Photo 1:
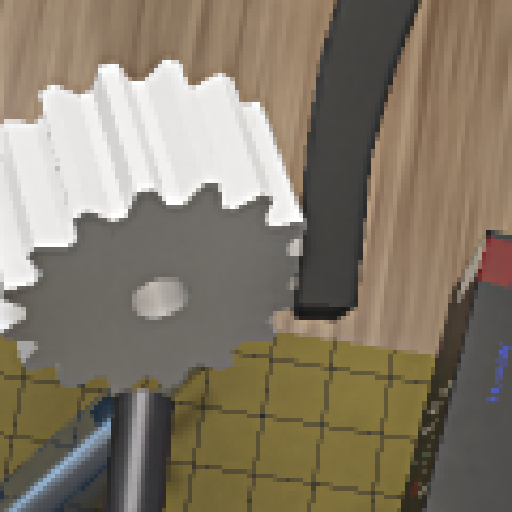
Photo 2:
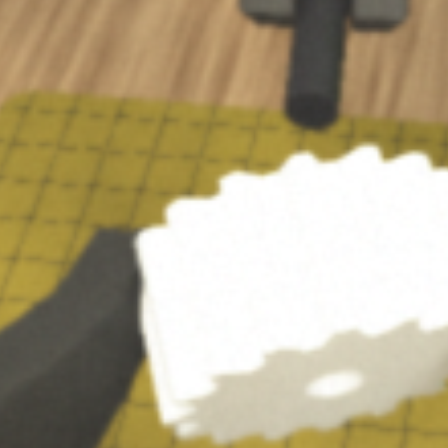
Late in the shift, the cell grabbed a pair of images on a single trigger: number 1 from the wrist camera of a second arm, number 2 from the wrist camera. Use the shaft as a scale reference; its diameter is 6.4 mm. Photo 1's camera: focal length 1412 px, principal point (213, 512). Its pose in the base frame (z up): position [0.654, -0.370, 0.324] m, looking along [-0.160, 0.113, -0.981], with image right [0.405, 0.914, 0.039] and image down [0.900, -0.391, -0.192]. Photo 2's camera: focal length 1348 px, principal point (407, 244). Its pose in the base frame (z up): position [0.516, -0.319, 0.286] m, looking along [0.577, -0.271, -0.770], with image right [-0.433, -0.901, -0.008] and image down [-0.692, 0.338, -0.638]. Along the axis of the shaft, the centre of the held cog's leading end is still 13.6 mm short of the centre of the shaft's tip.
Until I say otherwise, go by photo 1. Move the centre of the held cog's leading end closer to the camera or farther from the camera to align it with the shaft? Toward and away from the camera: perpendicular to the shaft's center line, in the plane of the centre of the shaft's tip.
Closer

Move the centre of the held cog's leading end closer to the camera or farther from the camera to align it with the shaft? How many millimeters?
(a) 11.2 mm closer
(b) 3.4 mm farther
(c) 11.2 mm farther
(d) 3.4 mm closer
d

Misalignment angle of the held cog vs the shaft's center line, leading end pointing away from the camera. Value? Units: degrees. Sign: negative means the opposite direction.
-13

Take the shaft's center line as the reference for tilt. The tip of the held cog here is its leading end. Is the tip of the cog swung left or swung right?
It's swung right.

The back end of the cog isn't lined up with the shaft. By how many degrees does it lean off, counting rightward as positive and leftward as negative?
-17°

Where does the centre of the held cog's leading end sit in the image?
(160, 298)

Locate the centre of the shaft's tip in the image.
(144, 401)

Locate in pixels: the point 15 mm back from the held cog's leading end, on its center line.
(131, 196)

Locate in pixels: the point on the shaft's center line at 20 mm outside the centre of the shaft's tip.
(160, 230)

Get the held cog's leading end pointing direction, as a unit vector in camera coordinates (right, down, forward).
[0.24, 0.85, -0.47]

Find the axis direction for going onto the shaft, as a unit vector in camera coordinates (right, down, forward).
[-0.07, 0.95, -0.29]

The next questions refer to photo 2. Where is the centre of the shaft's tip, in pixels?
(311, 112)

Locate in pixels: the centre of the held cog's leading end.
(296, 230)

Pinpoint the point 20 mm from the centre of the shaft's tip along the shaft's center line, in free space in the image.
(294, 263)

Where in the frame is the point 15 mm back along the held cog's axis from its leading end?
(330, 360)

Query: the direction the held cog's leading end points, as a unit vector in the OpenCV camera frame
[-0.26, -0.90, 0.35]

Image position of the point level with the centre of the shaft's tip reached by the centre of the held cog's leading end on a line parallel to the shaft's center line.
(307, 131)

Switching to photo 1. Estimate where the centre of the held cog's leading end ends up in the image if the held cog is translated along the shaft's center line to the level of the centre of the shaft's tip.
(149, 413)
